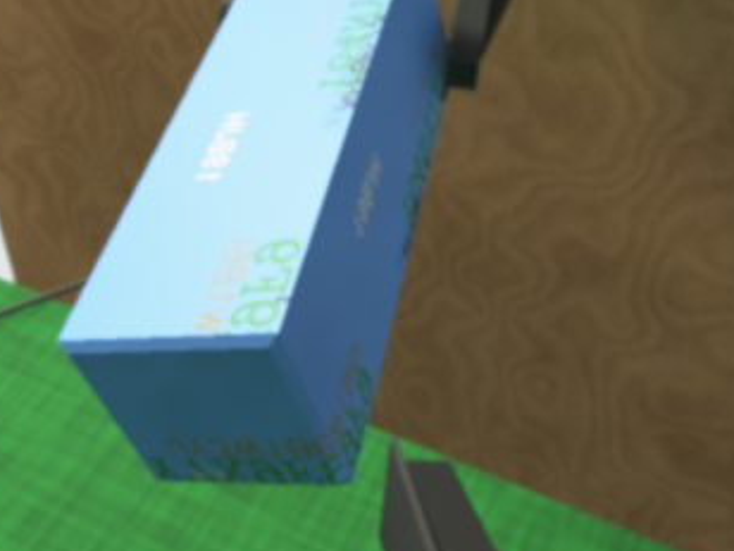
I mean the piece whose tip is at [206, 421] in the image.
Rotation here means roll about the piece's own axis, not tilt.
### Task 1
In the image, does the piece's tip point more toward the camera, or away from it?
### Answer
toward

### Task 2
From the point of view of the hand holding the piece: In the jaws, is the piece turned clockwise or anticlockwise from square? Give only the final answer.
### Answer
clockwise
